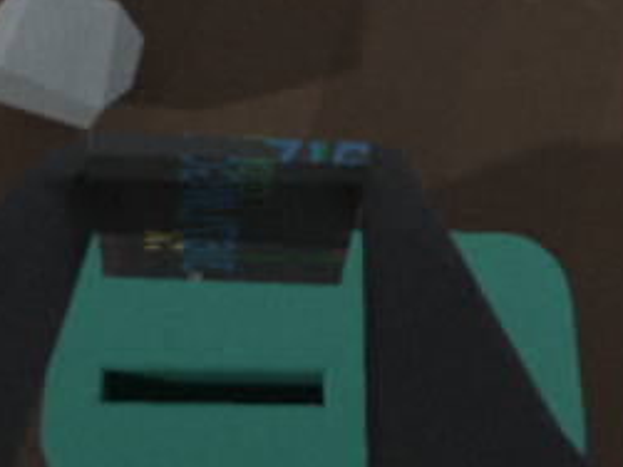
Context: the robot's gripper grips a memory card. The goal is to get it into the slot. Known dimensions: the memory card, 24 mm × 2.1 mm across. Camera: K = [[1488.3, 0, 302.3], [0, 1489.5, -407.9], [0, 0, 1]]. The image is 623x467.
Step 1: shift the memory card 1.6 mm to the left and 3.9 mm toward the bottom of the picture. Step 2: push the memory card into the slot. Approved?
No. Tilt the memory card's rear end 3° to the left, pivoting on its lower end. Then make that move, and push it straight in.
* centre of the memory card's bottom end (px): (222, 271)
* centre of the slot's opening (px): (213, 386)
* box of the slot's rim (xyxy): [100, 368, 324, 404]
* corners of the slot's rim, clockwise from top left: (103, 368), (324, 371), (324, 404), (100, 401)
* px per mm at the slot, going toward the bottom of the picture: 9.7
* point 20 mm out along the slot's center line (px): (207, 332)
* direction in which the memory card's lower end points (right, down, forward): [-0.06, 0.67, 0.74]
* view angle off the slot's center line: 14°
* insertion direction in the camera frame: [-0.01, 0.67, 0.74]
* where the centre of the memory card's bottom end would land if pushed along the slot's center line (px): (228, 349)
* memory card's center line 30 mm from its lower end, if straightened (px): (212, 155)
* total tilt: 3°
